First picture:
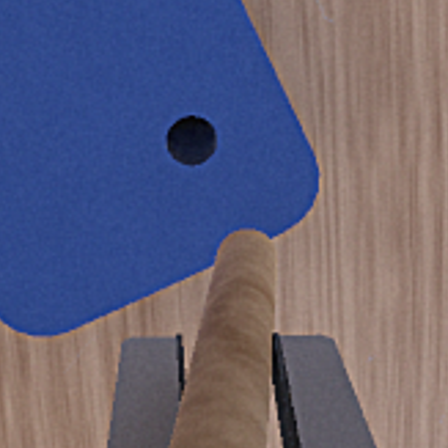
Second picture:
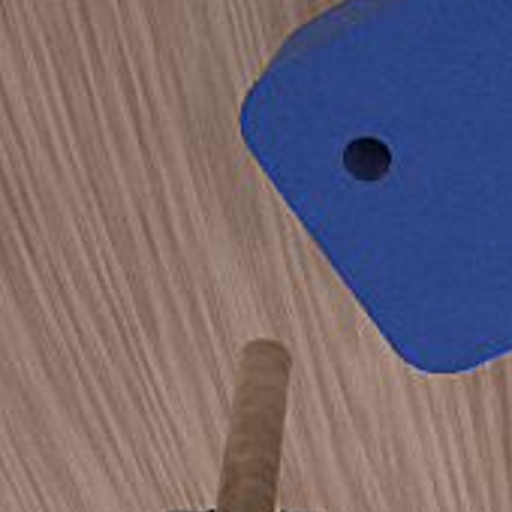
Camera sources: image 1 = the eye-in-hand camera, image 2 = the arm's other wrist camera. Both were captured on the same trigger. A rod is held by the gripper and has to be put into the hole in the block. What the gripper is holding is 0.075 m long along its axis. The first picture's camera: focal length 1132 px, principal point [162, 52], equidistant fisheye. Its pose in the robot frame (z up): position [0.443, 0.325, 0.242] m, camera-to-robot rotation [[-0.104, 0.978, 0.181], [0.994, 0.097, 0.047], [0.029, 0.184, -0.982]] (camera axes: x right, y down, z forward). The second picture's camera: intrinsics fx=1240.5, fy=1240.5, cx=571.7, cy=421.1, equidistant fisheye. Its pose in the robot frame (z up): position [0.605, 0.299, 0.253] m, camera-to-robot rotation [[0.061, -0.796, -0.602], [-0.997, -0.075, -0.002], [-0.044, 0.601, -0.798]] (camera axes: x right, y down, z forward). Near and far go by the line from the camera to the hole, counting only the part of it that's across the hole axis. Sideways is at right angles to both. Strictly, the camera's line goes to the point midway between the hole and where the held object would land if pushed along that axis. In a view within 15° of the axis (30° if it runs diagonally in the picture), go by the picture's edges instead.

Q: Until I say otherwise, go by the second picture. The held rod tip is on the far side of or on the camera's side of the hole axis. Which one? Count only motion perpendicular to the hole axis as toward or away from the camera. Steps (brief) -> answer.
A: The second picture: tip at [265, 359], hole at [367, 159]
The first picture: tip at [247, 258], hole at [191, 140]
Let g be the gap along the axis, d the offset away from the second picture's camera, and s the offset to the right in the second picture
s ≈ -2.4 mm
In the second picture it looks 34.5 mm out along the axis: 0.46 g + 0.89 d + 0.01 s = 34.5
In the first picture it looks 17.1 mm out along the axis: 0.27 g - 0.73 d - 0.63 s = 17.1
Solving: g = 67.8 mm, d = 3.7 mm
Answer: Far side
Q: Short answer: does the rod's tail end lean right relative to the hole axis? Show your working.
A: Tip at [265, 359]
30 mm back along its center line: [247, 495]
If it were straight, that would be at [213, 484]
The difference has a component of 35.6 px right
At about 7.29 px/mm, that's 35.6 / 7.29 = 4.9 mm
Its tail end leans asin(4.9 / 30) = 9° that way, so its tip points left
Answer: Yes
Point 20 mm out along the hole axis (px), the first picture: [198, 170]
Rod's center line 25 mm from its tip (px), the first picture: [238, 320]
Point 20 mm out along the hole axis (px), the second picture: [347, 204]
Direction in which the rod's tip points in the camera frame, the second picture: [-0.10, -0.66, 0.75]
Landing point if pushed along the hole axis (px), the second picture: [350, 168]
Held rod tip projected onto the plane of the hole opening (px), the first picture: [211, 131]
